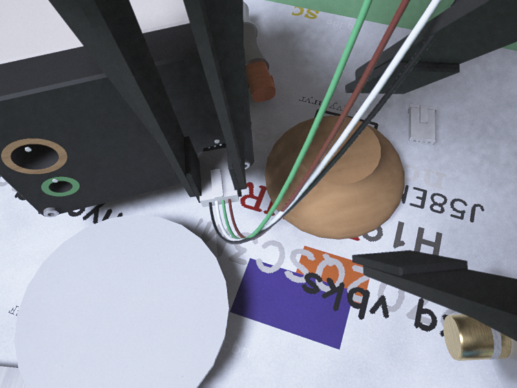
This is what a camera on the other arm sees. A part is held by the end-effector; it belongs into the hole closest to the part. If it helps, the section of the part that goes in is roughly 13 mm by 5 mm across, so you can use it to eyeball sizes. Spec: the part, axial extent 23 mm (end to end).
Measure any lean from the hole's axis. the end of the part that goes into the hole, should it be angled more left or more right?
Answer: left
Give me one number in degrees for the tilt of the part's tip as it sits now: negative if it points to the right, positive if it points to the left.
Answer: -8°
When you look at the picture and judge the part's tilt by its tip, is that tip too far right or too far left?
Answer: The tip is too far right.
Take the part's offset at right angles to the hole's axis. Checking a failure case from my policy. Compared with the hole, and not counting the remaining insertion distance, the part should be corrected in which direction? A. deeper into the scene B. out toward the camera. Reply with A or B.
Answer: A
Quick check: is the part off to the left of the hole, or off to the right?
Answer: It's off to the left.
